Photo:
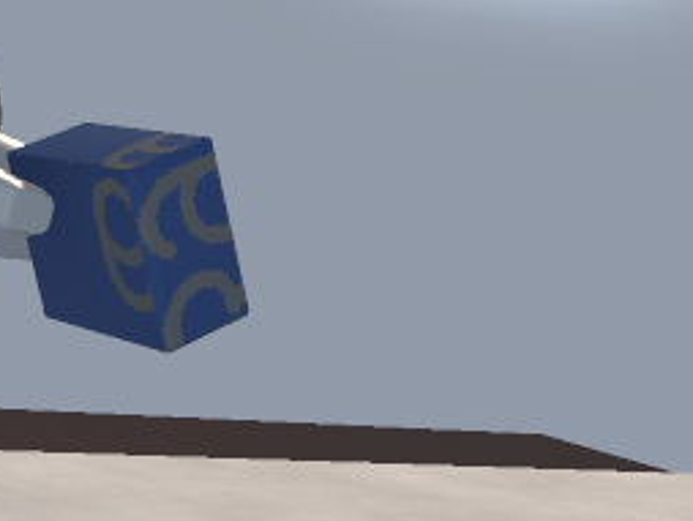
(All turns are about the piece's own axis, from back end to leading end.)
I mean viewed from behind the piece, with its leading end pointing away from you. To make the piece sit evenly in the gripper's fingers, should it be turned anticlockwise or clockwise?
anticlockwise
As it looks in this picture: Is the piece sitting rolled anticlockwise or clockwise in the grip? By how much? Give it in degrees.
31° anticlockwise
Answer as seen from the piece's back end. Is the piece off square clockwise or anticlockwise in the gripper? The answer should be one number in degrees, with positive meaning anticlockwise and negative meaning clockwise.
-31
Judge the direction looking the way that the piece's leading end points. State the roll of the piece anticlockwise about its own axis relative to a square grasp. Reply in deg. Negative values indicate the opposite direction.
-31
